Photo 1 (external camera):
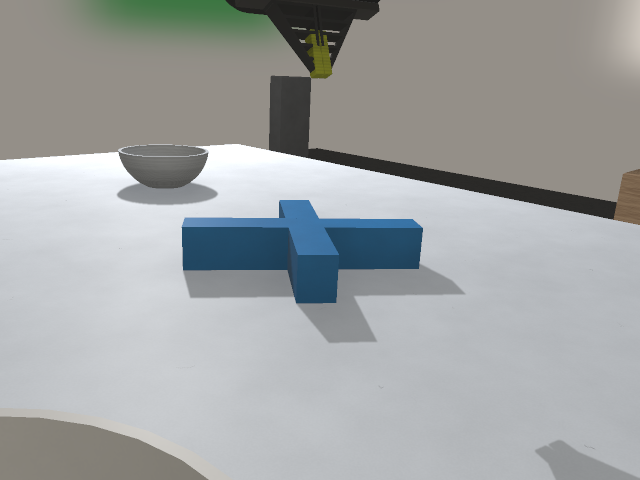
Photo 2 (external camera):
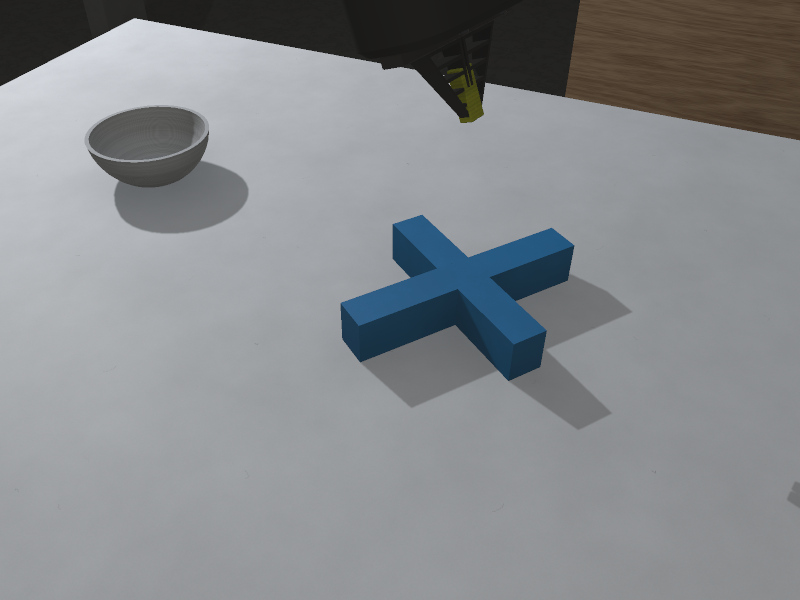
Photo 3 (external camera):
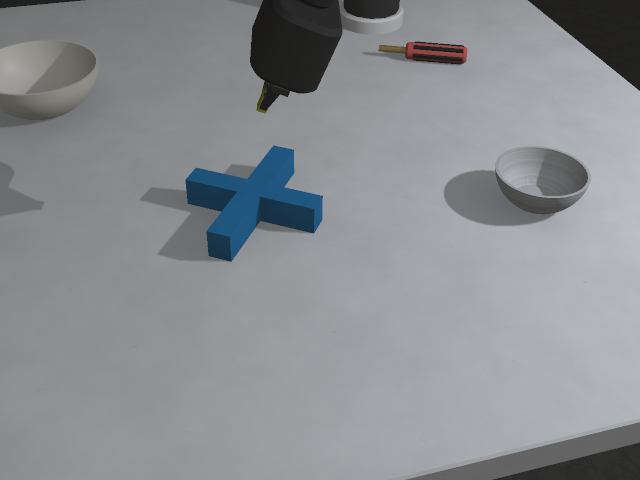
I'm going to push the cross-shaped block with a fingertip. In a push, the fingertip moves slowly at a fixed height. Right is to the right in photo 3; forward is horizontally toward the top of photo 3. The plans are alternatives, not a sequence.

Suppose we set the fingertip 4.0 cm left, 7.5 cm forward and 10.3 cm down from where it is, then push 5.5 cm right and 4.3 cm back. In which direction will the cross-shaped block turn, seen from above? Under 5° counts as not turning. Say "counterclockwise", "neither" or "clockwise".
clockwise

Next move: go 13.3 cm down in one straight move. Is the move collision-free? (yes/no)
no

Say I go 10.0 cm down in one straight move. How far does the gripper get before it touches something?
About 9.1 cm

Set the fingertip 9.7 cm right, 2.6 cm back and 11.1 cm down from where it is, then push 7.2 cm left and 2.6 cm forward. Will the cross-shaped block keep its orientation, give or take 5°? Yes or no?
Yes

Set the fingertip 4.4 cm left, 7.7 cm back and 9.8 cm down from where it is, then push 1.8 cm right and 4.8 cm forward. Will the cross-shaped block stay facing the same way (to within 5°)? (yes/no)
yes

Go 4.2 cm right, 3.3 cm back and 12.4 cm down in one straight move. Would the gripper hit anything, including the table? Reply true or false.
true

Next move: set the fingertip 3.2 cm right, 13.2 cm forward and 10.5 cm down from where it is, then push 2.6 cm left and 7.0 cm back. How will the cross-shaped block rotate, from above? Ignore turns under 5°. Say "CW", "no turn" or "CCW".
no turn

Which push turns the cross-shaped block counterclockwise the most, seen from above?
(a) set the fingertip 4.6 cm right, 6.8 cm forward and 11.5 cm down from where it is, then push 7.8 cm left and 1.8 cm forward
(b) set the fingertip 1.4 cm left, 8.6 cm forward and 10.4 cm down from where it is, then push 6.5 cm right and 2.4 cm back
(a)

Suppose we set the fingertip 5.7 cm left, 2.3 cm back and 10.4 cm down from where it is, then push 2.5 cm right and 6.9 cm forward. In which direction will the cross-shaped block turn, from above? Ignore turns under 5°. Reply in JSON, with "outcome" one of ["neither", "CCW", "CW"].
{"outcome": "CW"}

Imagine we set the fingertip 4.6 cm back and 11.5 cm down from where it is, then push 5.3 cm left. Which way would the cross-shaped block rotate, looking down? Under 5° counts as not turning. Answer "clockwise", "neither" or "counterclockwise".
clockwise

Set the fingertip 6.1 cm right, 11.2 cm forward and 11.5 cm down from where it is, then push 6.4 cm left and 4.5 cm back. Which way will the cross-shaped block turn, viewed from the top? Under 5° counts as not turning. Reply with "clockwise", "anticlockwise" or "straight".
anticlockwise

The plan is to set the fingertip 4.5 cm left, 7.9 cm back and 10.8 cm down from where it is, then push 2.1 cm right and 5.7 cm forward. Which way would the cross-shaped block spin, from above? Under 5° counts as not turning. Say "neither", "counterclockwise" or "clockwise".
neither
